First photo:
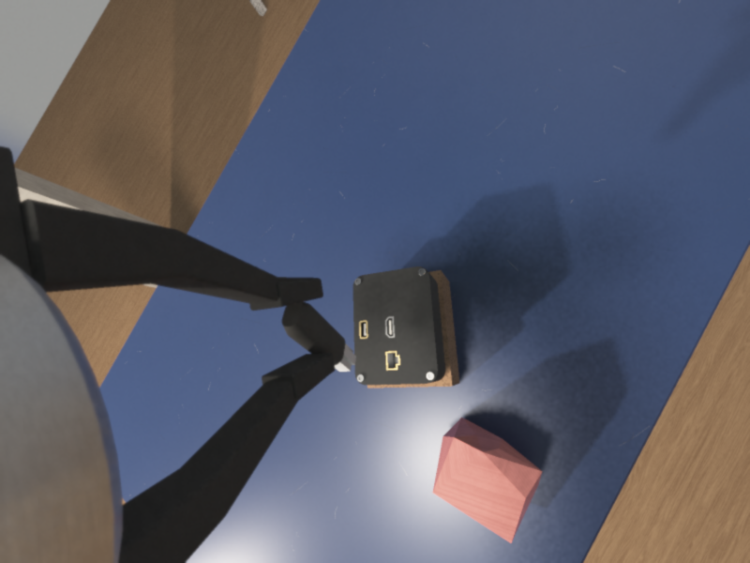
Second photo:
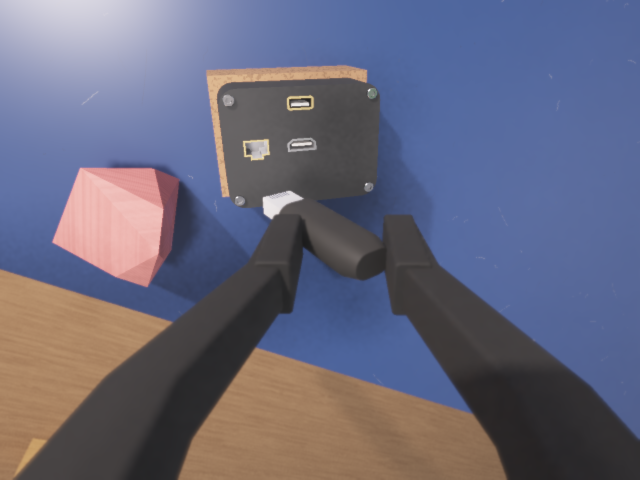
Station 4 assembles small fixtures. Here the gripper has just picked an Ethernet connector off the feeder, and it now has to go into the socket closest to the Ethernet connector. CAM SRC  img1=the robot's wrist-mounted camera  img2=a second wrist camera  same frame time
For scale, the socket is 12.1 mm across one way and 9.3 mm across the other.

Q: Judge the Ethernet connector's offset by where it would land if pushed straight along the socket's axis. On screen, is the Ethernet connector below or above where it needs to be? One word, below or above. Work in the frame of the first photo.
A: below

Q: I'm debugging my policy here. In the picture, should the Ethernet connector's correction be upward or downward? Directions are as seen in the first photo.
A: Upward

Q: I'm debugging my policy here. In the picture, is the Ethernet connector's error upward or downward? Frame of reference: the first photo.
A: Downward

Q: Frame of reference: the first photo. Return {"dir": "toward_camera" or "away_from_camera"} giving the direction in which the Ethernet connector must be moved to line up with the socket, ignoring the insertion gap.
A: {"dir": "away_from_camera"}

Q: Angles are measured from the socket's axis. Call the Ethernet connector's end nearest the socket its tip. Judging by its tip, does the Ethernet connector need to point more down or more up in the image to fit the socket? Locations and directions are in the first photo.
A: up

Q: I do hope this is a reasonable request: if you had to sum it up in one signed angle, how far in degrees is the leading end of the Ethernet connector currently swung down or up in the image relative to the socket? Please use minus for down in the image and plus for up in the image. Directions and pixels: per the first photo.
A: -20°
